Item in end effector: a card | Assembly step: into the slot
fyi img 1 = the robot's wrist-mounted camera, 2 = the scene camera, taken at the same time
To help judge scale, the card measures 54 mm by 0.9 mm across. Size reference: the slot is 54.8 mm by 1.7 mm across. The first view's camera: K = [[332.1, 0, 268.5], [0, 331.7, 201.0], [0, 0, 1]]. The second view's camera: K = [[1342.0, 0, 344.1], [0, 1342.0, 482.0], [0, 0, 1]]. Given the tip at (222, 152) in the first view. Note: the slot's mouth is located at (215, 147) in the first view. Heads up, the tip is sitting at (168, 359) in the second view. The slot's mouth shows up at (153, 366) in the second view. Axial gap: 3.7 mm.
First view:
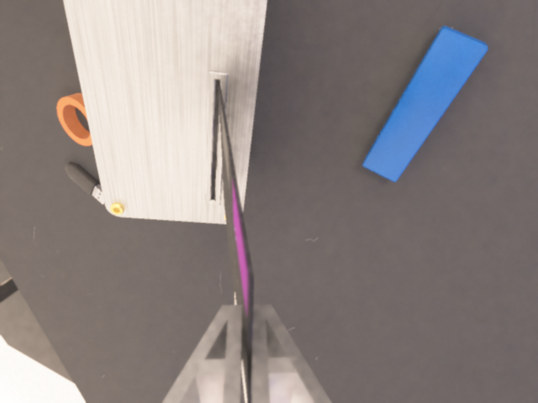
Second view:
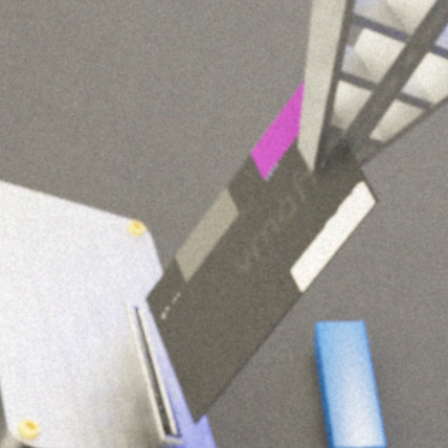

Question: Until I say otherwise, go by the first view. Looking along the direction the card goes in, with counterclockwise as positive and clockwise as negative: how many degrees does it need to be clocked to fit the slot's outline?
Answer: -5°
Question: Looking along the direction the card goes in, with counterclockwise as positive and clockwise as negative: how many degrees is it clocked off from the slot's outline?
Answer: 5°
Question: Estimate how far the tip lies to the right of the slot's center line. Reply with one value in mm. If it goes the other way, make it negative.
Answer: +3
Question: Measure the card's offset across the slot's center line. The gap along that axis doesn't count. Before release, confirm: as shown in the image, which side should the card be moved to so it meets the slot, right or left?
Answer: Left
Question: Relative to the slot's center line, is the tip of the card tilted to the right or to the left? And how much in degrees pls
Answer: left, 7 degrees
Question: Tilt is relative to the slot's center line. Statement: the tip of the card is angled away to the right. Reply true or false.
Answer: false
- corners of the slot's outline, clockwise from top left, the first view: (215, 81), (220, 82), (214, 200), (211, 199)
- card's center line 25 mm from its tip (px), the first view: (227, 188)
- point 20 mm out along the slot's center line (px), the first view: (210, 174)
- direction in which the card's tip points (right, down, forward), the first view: [-0.17, -0.61, 0.77]
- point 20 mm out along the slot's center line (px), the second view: (182, 316)
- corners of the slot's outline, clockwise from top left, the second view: (135, 307), (140, 309), (174, 430), (168, 429)
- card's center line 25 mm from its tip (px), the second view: (215, 299)
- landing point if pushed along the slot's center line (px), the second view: (163, 368)
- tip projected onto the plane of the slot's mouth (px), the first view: (223, 148)
